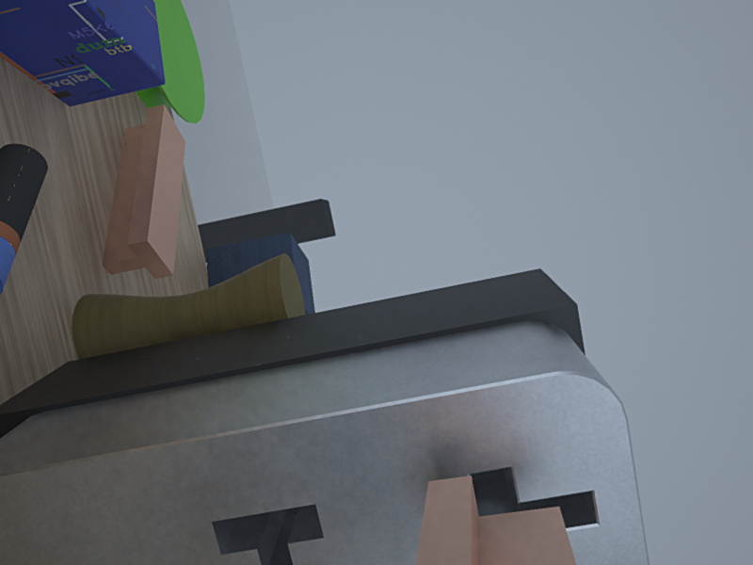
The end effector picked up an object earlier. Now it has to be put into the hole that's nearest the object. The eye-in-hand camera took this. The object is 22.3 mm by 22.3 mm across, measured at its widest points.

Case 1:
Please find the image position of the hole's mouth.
[537, 517]
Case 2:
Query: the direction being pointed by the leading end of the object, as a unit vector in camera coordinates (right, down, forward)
[0.14, -0.11, 0.98]
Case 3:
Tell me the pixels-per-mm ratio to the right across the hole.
5.1
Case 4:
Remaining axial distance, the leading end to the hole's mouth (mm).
10.1 mm
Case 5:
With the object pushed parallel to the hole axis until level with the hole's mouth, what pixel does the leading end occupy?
[493, 502]
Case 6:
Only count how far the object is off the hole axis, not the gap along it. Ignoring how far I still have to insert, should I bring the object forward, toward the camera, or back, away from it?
I should bring it back.
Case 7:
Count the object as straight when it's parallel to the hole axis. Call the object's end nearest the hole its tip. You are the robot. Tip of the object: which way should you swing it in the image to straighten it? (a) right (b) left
b
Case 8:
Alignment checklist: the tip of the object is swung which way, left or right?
right
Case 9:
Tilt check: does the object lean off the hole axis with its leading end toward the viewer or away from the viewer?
Away
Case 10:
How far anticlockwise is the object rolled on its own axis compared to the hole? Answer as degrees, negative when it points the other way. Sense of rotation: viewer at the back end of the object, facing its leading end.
0
